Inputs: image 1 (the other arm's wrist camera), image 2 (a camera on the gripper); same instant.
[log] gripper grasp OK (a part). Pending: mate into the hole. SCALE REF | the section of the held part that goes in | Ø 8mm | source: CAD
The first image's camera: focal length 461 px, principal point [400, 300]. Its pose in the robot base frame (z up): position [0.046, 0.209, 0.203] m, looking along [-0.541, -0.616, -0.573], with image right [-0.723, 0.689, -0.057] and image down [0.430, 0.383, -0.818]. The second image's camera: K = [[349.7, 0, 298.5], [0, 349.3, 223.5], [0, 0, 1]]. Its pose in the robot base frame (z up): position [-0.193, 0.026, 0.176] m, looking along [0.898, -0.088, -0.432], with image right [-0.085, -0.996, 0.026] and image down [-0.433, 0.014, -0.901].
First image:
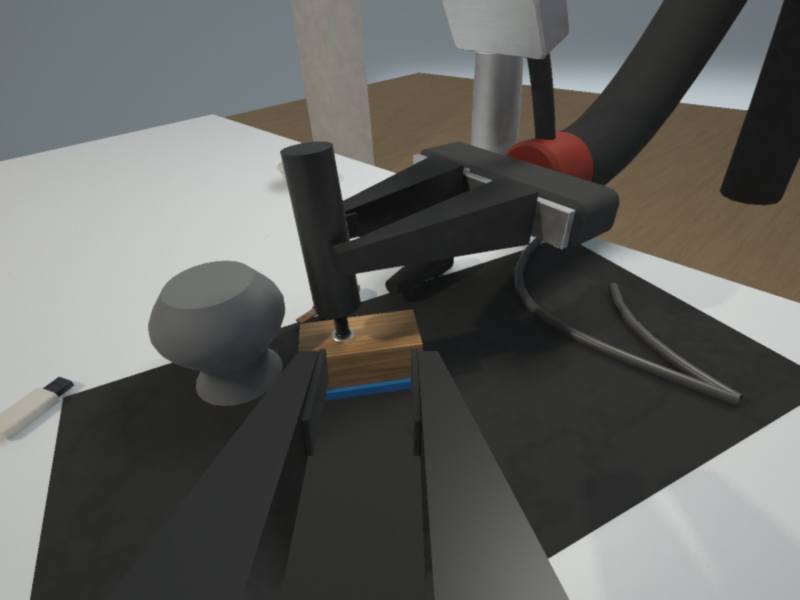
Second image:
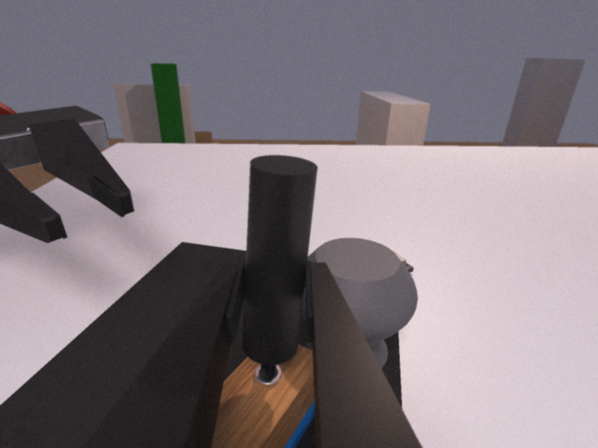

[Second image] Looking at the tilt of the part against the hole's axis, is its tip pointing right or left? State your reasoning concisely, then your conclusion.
Tip at [268, 371]
50 mm back along its center line: [274, 290]
If it were straight, that would be at [266, 289]
The difference has a component of 7.7 px right
At about 2.31 px/mm, that's 7.7 / 2.31 = 3.3 mm
Its top leans asin(3.3 / 50) = 4° that way, so its tip points left
Final answer: left
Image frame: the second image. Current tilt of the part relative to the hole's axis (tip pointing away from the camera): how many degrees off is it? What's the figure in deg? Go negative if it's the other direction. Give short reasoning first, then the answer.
If it were straight, the part would be seen about 41° from end-on
It's seen about 41° from end-on
Its top leans 41 - 41 = 0°
Final answer: 0
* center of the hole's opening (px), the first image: [343, 333]
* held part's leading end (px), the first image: [343, 332]
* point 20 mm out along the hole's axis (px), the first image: [338, 305]
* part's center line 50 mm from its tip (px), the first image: [328, 256]
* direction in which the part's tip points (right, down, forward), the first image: [0.10, 0.85, 0.52]
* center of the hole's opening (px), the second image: [268, 372]
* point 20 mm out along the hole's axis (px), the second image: [267, 342]
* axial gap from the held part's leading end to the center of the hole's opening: 0.4 mm
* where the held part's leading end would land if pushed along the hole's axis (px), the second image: [268, 372]
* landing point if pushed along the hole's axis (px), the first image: [343, 333]
